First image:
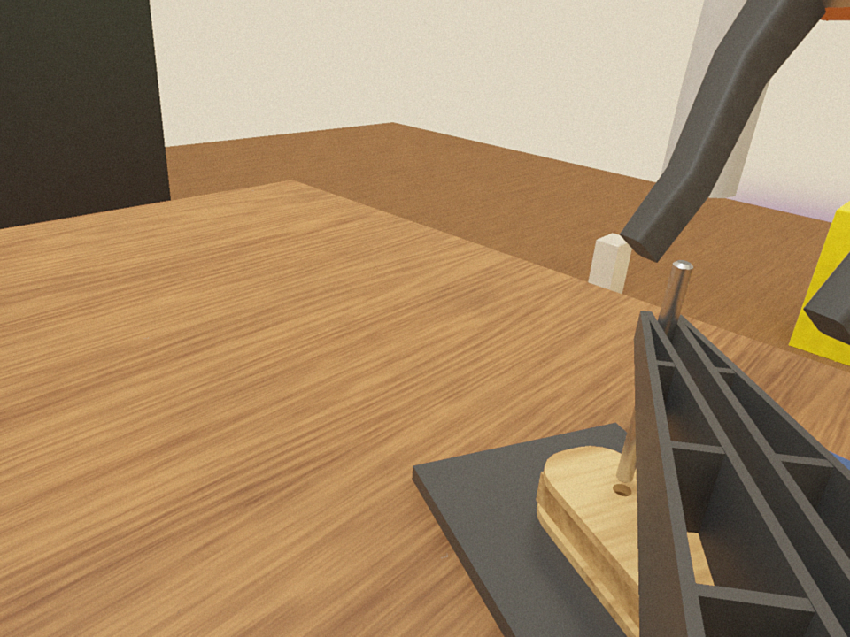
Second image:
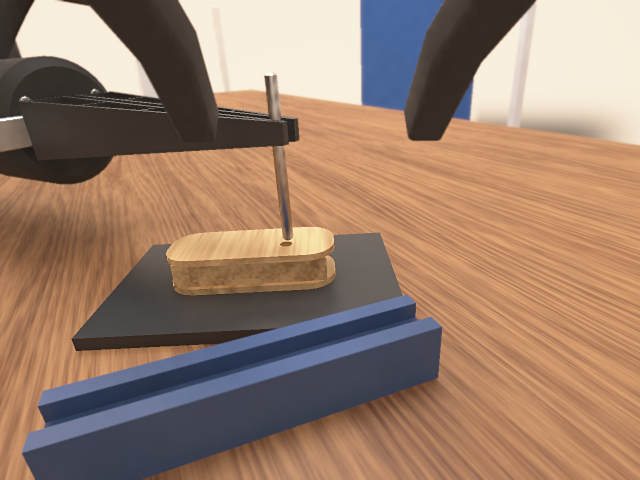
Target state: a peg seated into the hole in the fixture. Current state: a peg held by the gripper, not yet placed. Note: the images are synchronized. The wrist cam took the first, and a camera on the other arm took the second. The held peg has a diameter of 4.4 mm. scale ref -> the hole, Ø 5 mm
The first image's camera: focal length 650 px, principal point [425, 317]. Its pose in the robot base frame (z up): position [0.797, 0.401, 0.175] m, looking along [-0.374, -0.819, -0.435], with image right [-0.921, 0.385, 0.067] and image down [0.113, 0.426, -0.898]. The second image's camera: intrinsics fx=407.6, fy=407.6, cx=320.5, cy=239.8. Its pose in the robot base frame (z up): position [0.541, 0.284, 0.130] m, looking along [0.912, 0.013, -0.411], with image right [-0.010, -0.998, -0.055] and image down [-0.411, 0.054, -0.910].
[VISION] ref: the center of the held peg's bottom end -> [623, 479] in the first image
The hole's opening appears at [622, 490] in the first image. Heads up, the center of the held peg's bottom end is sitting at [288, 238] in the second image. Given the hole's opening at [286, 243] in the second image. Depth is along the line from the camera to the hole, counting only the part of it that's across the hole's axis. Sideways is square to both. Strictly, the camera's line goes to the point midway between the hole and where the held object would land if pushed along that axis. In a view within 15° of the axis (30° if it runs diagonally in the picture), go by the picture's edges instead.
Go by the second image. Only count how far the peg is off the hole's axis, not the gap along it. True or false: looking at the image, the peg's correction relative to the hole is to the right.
False
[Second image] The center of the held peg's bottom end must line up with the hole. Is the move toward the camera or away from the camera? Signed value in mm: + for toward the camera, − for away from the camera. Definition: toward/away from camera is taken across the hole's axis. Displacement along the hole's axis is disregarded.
-1
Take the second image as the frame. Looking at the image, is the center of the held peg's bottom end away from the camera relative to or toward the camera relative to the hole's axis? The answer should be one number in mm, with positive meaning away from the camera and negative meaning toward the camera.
-1
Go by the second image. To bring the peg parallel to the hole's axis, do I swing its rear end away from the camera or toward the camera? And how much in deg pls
away, 1 degree
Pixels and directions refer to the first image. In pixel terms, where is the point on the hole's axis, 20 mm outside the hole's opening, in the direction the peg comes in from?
[638, 427]
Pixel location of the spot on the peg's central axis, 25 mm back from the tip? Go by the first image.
[645, 399]
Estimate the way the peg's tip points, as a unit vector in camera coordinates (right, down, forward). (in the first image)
[-0.08, 0.90, 0.44]
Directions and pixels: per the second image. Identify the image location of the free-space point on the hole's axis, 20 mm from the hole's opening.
[281, 196]
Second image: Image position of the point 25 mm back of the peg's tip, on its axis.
[281, 178]
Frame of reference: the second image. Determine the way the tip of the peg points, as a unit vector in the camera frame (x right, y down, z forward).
[0.06, 0.90, 0.43]
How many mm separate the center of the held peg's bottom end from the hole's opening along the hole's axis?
3 mm
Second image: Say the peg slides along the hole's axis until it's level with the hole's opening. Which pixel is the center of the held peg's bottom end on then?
[288, 244]
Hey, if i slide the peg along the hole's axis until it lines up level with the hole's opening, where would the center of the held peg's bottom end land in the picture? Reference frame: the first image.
[621, 486]
